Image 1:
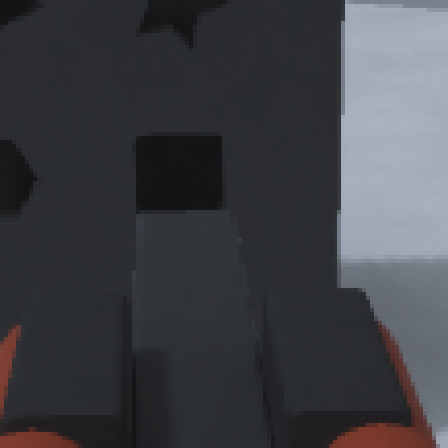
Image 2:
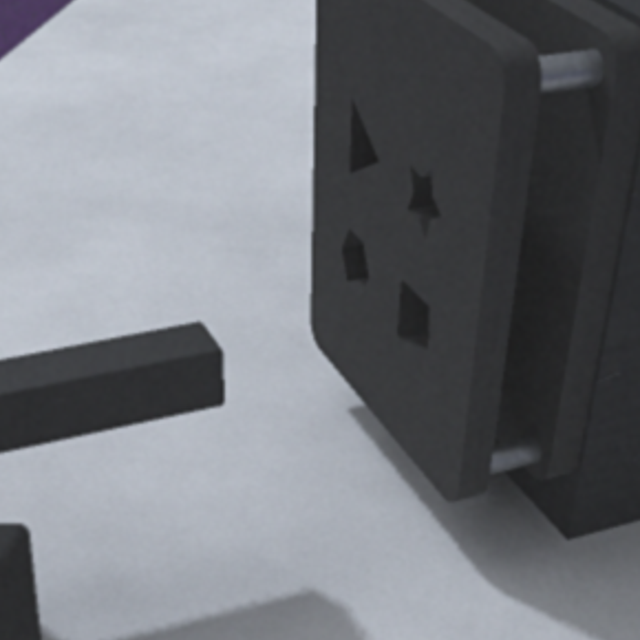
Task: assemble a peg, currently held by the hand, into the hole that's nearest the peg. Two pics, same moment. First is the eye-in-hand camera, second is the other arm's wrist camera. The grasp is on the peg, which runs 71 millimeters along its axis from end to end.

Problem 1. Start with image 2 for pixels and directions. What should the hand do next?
It's lined up and straight, so guide it straight in.
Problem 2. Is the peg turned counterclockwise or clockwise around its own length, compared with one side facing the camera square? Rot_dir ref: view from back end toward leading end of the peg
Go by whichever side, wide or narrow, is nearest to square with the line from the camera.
clockwise
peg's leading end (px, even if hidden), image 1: [186, 257]
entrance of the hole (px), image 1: [179, 178]
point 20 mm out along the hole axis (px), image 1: [183, 218]
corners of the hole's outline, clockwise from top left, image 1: [133, 134], [223, 133], [224, 220], [135, 222]
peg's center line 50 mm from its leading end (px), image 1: [198, 427]
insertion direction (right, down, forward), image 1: [-0.01, -0.37, 0.93]
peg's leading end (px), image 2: [214, 362]
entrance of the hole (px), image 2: [413, 322]
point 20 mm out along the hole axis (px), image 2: [307, 344]
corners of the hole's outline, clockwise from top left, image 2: [401, 277], [431, 308], [426, 367], [397, 336]
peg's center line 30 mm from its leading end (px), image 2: [34, 399]
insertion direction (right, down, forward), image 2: [0.91, -0.25, 0.32]
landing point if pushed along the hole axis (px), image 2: [413, 322]
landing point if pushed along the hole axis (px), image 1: [179, 178]
